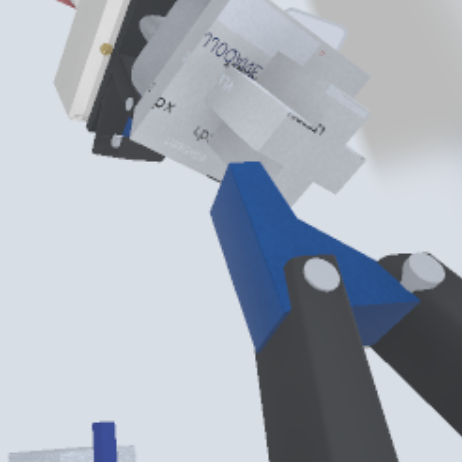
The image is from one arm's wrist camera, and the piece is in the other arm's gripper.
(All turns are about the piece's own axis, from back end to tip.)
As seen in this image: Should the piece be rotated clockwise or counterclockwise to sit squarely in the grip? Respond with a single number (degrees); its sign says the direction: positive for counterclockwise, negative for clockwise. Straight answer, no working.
16

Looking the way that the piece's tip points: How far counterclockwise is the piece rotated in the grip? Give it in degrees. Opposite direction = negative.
16

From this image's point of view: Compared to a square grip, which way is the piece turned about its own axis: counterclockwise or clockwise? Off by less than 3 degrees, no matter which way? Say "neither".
Clockwise
